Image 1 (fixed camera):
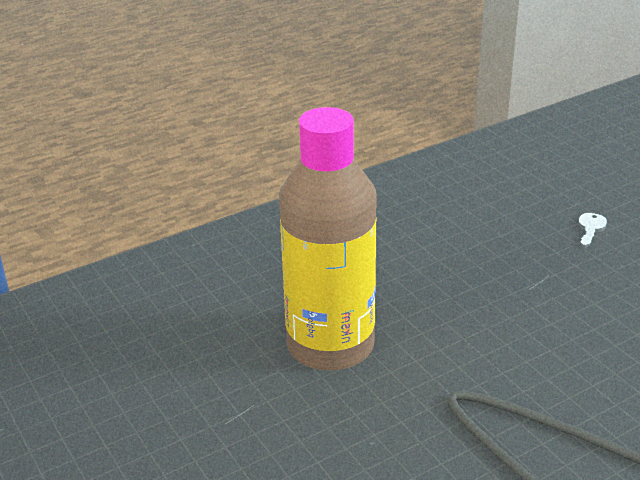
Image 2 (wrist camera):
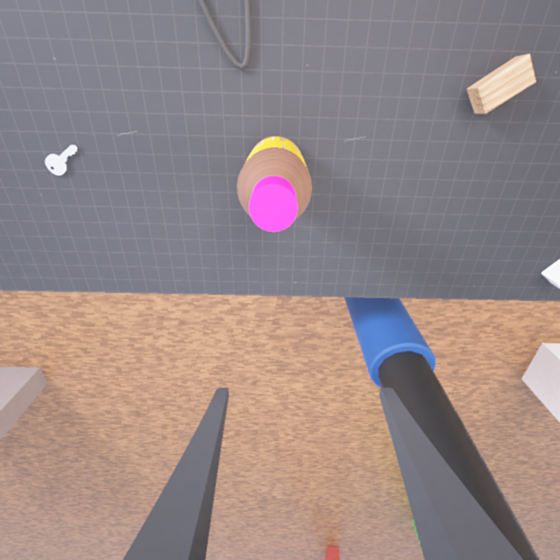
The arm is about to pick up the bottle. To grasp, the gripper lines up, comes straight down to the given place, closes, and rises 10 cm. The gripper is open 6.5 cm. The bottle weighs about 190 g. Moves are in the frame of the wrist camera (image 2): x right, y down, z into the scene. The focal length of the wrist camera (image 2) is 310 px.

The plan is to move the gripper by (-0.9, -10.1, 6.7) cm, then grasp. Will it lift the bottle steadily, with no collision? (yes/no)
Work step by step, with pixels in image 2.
Open fingertips: (231, 197) and (332, 197)
Their height above the table: 12.5 cm
Way in: clear.
The fingers overlap it by 2.4 cm from their tips.
Width at the pads: 2.9 cm
Once gripped, the pads press on it head-on.
Weight: about 190 g
Center of mass: (275, 177), 0.0 cm horizontally from the middle of where it's gripped
The pads can hold that.
Answer: yes

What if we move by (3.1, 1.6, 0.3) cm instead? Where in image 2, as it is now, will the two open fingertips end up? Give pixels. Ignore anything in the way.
(299, 424) and (447, 424)

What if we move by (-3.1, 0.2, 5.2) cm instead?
(191, 363) and (299, 363)

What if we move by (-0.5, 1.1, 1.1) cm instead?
(221, 405) and (360, 405)

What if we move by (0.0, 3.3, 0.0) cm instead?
(228, 466) and (379, 466)
